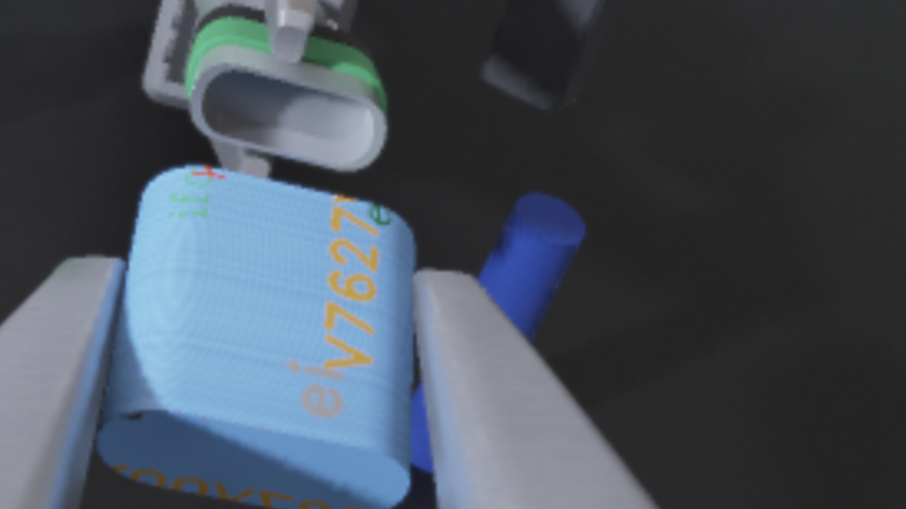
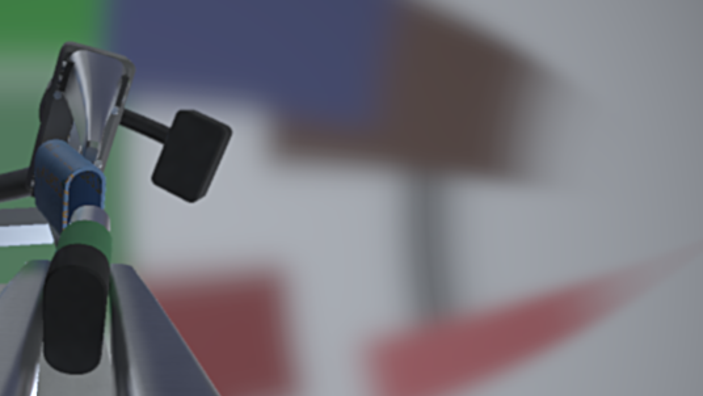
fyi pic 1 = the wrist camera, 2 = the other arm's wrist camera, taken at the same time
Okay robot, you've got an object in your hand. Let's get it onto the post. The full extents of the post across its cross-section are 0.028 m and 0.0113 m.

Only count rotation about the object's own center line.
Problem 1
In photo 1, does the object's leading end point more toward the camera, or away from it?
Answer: away
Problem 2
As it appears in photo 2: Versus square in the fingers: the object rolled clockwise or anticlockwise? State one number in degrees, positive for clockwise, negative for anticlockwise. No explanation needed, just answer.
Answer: -13
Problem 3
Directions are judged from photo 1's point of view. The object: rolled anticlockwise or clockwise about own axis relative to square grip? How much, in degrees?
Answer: clockwise, 13°
